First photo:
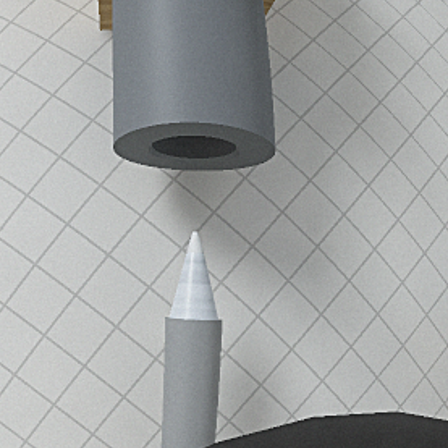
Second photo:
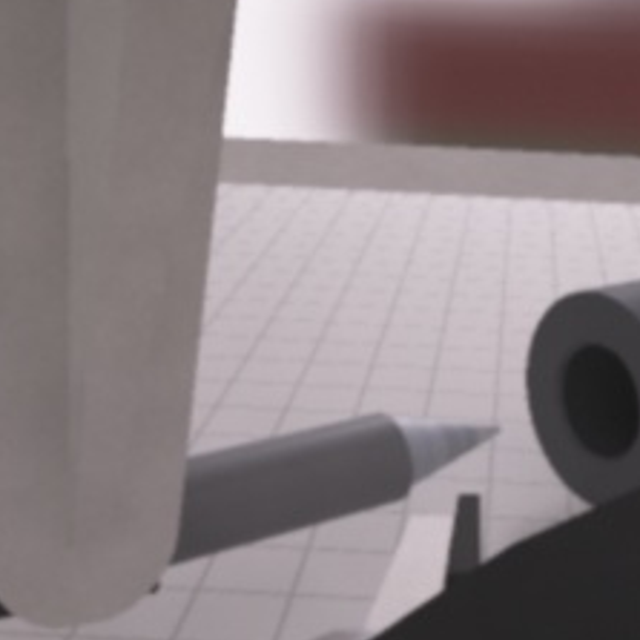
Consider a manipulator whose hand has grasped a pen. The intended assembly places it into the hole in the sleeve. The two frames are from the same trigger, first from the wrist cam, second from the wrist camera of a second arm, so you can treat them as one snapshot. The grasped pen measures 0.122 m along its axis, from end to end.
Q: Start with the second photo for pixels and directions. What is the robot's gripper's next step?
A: It's lined up and straight, so push it straight in.
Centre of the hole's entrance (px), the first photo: [194, 150]
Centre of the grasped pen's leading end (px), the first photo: [195, 232]
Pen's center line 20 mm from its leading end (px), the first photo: [193, 342]
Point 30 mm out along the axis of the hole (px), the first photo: [193, 311]
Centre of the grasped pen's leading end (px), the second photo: [498, 428]
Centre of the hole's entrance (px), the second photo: [596, 403]
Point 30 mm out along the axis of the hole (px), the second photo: [397, 454]
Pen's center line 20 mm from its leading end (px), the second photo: [354, 465]
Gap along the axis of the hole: 15.6 mm
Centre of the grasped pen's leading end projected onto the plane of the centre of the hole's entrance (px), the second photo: [596, 403]
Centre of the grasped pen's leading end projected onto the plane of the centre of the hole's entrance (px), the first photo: [194, 150]

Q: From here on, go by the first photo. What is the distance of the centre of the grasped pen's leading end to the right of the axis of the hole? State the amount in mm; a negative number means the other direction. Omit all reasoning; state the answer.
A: 0.1
